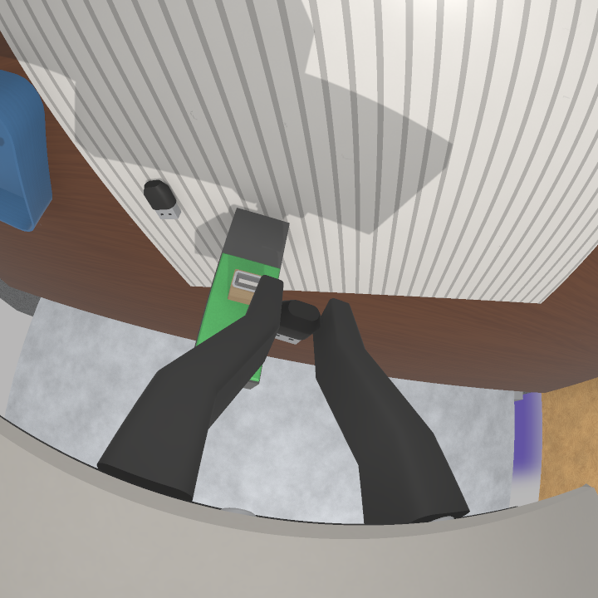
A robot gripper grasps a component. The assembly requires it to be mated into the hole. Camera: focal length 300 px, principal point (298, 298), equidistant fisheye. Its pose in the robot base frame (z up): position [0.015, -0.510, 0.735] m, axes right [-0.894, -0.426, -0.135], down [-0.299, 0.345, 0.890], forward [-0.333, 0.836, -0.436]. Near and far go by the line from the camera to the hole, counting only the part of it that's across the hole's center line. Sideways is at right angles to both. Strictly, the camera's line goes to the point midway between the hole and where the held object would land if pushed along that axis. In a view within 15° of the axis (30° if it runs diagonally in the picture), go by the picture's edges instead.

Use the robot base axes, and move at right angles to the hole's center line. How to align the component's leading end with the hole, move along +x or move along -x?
+x
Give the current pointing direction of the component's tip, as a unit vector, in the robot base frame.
[-0.13, 0.99, 0.00]
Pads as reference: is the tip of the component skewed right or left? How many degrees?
0°
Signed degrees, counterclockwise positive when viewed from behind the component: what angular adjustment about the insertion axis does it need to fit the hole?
+4
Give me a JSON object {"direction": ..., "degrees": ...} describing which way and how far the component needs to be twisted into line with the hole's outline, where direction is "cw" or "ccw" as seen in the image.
{"direction": "ccw", "degrees": 4}
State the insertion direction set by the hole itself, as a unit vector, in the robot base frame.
[-0.13, 0.99, 0.00]
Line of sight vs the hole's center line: 27°
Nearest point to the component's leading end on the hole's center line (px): (251, 282)
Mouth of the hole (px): (251, 282)
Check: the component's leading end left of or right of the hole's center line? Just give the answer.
Right
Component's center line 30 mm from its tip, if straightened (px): (303, 311)
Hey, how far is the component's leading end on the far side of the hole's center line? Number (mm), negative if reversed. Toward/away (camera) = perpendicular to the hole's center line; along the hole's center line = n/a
-14.5
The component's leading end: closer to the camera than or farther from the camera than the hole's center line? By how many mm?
Closer, 14.5 mm
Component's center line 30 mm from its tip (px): (303, 311)
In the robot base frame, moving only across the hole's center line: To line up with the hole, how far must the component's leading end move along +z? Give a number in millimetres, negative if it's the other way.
-21.4
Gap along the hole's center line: 0.2 mm
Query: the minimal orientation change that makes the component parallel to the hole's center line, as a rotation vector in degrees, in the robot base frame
[0, 0, 0]
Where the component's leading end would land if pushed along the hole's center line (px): (282, 333)
